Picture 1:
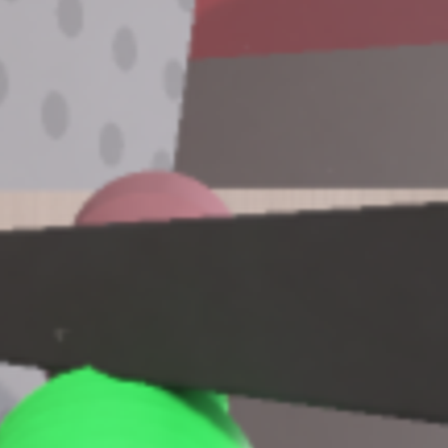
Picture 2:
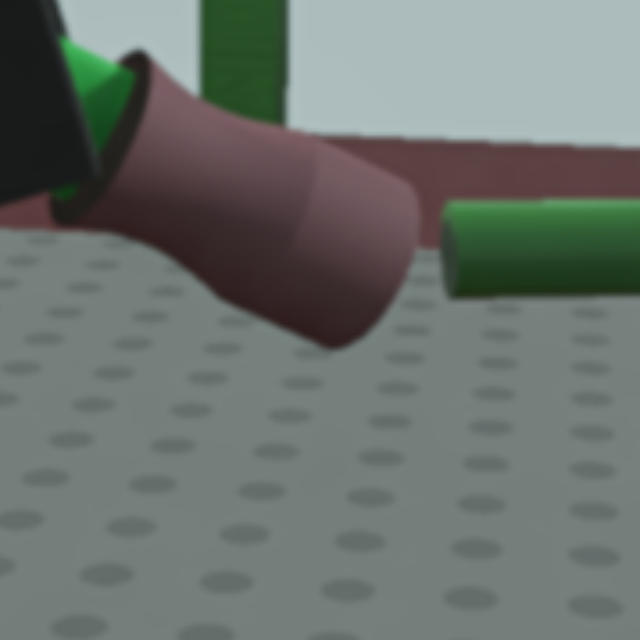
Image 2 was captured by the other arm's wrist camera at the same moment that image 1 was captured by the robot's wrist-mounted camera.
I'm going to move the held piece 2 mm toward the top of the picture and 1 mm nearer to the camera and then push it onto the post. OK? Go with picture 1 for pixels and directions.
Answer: No. That move goes the wrong way. Tilt the held piece's tail end 14 degrees toward the top of the picture and 29 degrees further from the camera, pivoting on its leading end. Shift the held piece 2 mm toward the bottom of the picture and 1 mm nearer to the camera. Then slide it straight on.

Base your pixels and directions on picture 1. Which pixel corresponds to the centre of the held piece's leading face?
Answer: (154, 255)

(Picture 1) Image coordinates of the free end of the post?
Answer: (208, 279)

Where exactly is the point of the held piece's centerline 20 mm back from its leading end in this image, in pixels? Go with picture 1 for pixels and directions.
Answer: (144, 325)

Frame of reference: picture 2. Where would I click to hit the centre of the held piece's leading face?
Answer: (366, 265)

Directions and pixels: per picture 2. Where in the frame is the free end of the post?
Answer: (448, 251)

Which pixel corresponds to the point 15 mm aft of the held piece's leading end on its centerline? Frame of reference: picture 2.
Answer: (194, 183)

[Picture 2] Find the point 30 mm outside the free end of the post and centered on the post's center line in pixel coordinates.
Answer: (30, 257)

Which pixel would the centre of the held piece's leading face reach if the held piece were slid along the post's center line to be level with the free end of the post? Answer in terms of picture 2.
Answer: (443, 264)

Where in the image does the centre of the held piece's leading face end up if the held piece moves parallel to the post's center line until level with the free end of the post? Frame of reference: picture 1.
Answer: (191, 254)
